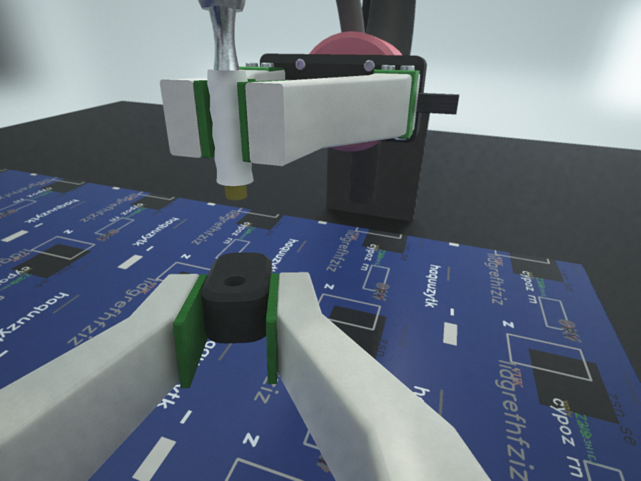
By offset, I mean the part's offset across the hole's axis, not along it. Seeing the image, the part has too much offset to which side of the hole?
The right

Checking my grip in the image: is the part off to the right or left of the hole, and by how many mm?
Right, 2 mm

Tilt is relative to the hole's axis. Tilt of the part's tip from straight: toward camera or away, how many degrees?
Away, 3°

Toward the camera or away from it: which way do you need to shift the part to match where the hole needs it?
Toward

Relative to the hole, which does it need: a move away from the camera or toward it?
toward

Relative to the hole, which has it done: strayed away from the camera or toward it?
away
